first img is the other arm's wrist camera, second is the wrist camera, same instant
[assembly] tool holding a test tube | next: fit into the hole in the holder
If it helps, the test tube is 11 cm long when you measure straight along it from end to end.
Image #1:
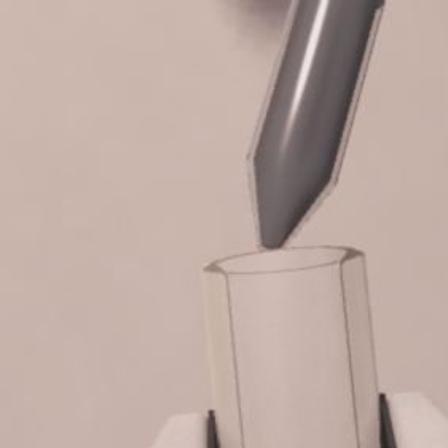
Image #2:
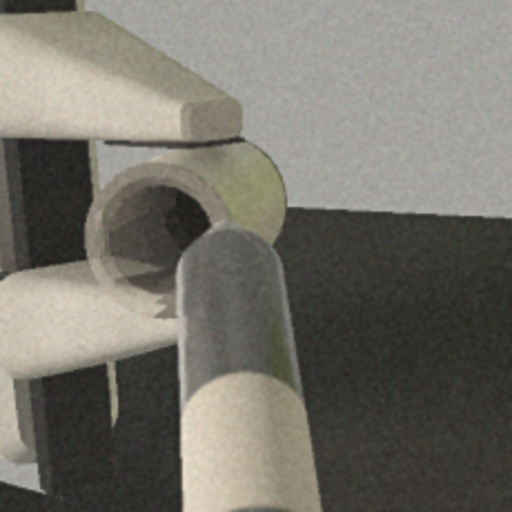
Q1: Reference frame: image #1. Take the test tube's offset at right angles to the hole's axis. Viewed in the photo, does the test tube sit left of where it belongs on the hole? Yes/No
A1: Yes
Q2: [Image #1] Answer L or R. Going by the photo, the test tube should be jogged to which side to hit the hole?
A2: R
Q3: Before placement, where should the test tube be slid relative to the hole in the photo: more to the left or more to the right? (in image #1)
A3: It should be slid more to the right.
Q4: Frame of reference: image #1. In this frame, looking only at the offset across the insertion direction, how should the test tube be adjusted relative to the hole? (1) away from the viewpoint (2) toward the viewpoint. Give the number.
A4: 2
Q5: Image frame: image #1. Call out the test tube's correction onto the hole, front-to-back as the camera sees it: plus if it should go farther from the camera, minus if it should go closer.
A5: -13 mm
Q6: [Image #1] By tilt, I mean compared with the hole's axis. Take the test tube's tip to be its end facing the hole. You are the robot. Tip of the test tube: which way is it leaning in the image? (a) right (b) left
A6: b
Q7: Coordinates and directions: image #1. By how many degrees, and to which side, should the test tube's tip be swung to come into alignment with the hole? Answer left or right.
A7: 20 degrees, right
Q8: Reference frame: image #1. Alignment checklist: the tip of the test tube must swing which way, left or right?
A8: right
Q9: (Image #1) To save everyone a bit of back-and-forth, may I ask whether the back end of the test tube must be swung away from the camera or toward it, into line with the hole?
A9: Toward
